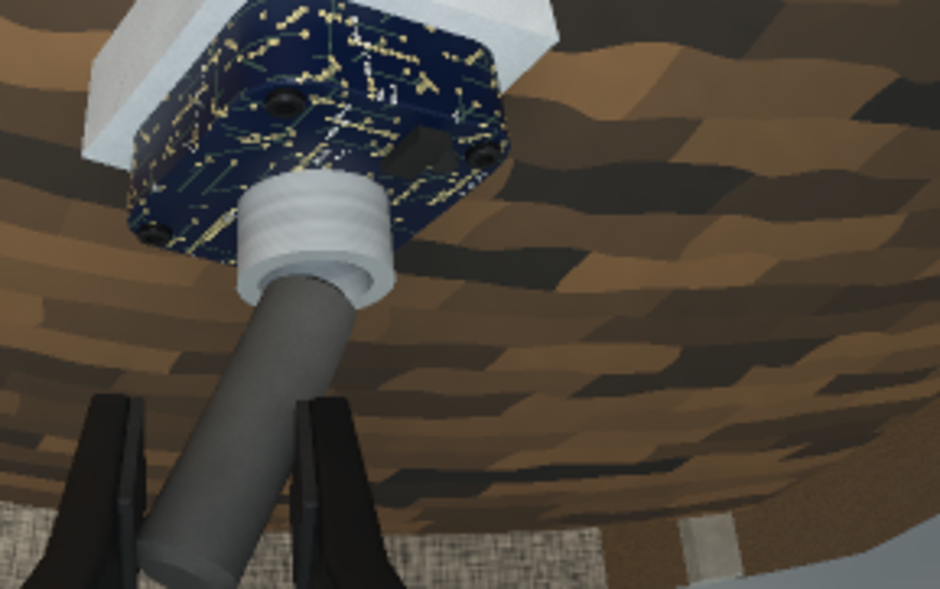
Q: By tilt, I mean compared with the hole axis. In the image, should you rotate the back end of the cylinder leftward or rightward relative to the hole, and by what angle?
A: Rightward, 21°
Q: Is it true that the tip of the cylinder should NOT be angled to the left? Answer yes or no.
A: no
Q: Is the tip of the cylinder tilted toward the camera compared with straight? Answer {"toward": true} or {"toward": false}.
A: {"toward": false}
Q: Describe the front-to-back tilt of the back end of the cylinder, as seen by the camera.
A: Leaning toward the camera
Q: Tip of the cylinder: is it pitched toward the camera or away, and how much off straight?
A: Away, 10°
